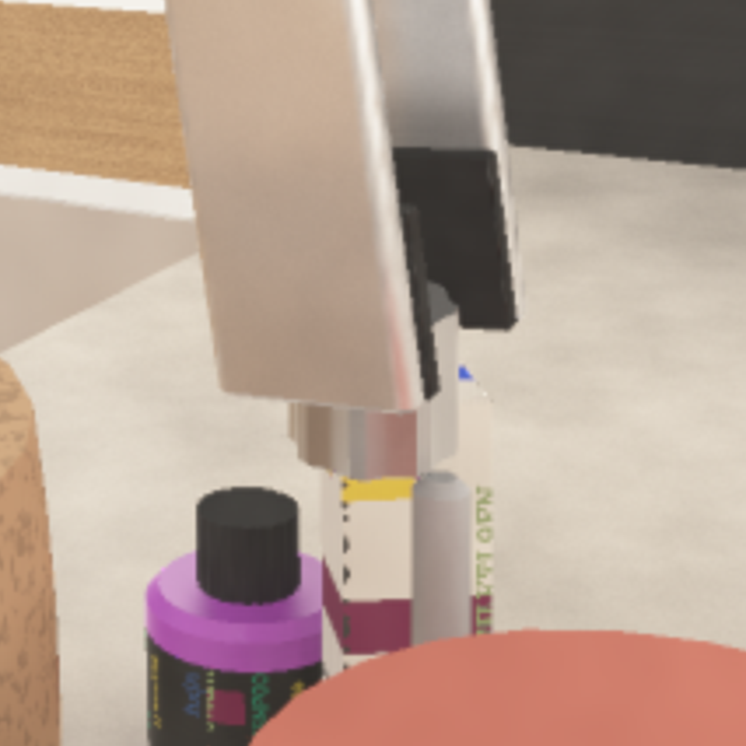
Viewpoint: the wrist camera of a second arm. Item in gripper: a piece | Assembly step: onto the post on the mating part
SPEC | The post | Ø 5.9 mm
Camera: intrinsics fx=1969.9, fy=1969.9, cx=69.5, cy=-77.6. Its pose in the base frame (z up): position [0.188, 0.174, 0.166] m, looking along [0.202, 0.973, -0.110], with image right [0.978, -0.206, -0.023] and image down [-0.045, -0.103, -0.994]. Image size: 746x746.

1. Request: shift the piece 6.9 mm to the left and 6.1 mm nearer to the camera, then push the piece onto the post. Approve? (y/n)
No. That move goes the wrong way. Swing the piece's top 5 degrees further from the camera, pivoting on its leading end. Move the piece 6.9 mm to the right and 6.1 mm nearer to the camera. Then push it straight on.

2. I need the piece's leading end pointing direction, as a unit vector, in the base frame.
[0.03, 0.08, -1.00]

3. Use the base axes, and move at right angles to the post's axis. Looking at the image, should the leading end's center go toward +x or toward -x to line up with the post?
+x

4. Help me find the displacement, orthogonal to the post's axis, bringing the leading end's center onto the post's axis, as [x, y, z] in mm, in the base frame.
[4.2, -8.2, 0.0]

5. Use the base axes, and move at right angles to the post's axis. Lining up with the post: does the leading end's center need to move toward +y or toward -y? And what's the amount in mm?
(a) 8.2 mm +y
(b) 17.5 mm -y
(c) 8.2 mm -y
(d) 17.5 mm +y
c

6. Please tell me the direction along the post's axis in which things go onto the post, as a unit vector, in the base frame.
[0.00, 0.00, -1.00]

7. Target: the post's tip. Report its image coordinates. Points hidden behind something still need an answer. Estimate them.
(440, 476)

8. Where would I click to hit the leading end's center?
(372, 443)

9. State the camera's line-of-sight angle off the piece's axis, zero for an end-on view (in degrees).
64

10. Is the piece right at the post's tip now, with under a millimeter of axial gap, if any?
Yes

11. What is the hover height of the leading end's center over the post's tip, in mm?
0.8

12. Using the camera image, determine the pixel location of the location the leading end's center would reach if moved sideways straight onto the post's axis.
(440, 468)

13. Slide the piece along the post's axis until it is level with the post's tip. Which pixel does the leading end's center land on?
(372, 451)
